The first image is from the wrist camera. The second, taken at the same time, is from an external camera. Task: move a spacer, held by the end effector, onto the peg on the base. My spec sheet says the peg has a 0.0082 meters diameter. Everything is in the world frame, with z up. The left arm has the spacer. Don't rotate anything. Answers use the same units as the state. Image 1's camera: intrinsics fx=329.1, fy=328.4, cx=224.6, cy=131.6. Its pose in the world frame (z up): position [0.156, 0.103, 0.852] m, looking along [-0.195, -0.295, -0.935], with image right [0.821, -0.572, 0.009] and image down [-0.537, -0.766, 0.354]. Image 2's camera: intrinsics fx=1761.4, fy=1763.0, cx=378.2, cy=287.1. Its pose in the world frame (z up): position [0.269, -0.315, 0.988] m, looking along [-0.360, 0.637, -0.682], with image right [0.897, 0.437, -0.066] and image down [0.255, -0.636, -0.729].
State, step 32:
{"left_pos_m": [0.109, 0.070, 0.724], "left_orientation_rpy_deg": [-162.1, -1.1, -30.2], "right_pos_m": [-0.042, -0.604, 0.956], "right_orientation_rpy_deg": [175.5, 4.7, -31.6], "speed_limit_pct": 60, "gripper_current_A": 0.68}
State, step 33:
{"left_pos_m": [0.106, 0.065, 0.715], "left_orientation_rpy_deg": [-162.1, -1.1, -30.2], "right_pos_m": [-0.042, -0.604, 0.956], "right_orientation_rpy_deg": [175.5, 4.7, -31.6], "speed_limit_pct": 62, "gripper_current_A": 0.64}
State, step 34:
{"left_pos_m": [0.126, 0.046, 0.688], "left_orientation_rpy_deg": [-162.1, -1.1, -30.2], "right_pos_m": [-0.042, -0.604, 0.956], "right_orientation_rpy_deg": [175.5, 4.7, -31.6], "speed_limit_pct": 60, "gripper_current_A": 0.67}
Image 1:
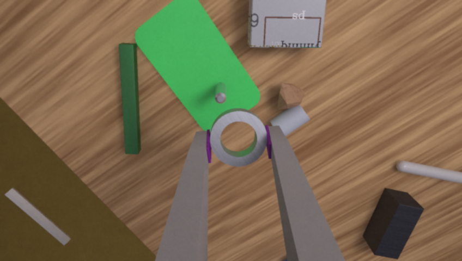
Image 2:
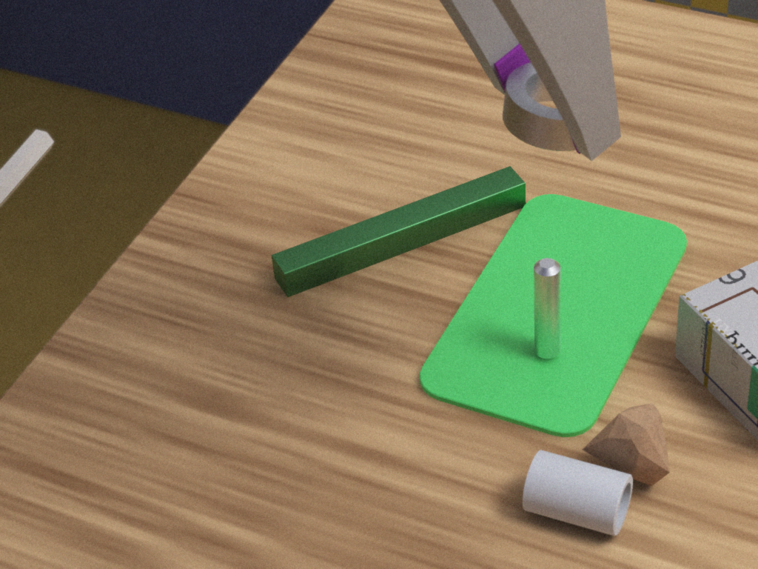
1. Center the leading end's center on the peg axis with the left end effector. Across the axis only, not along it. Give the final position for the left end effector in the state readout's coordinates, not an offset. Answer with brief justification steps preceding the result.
Now at [0.126, 0.046, 0.688]
Move by [-0.006, 0.008, 0.000]
x: 0.126 - 0.006 = 0.120
y: 0.046 + 0.008 = 0.054
z: 0.688 + 0.000 = 0.688
=> [0.120, 0.054, 0.688]
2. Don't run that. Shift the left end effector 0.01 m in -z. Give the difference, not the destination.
[0.000, 0.000, -0.010]
